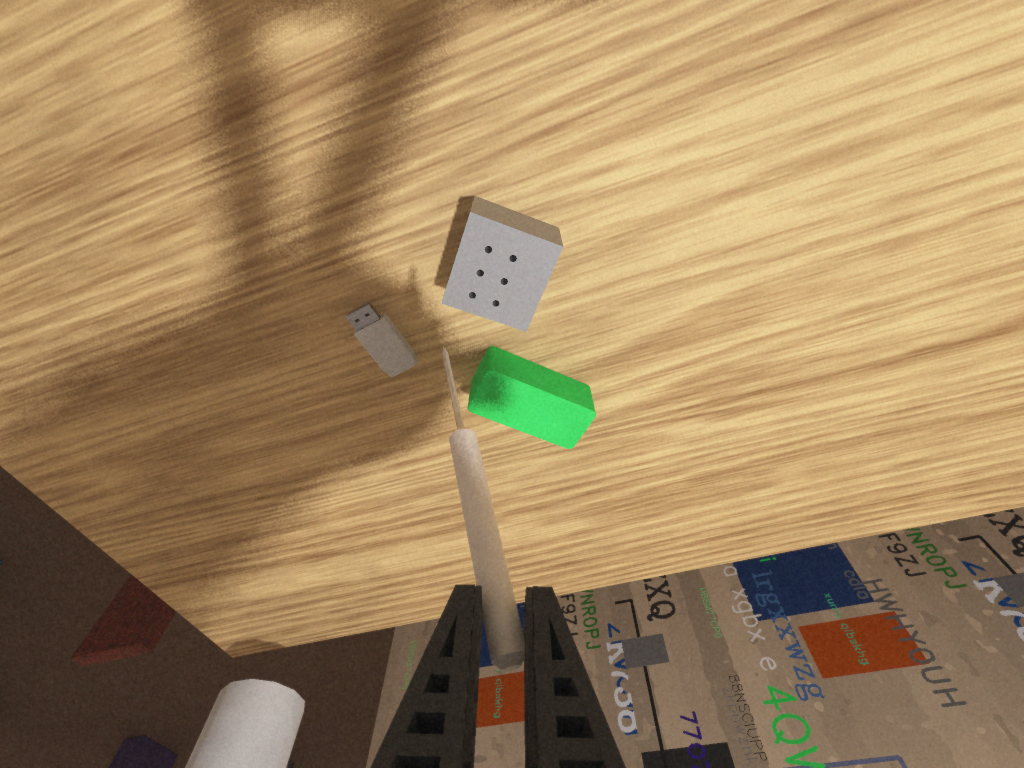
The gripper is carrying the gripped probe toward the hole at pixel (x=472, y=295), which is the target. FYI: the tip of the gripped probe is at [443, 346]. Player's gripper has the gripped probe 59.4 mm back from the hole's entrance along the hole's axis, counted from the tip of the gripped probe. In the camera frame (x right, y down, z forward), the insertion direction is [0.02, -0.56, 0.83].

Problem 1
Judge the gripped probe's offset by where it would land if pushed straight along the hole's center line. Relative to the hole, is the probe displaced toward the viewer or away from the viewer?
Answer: Toward the viewer
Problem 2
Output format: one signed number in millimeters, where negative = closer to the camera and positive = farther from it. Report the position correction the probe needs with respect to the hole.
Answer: 7
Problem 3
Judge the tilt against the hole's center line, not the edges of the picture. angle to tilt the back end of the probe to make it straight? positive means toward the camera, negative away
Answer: +11°
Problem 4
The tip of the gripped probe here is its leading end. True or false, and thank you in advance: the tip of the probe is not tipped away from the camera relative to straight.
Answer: True
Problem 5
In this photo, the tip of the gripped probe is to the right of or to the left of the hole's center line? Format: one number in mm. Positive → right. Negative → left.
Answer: -6
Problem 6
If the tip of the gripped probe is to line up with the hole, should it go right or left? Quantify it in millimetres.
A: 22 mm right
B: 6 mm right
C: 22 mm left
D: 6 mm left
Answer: B
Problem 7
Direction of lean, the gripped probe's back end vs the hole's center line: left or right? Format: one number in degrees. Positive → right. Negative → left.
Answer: 17
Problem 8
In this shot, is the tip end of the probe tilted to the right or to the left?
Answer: It's tilted to the left.
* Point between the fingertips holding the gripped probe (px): [503, 602]
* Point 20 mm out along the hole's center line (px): [468, 316]
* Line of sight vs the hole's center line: 24°
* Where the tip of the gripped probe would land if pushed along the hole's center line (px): [460, 276]
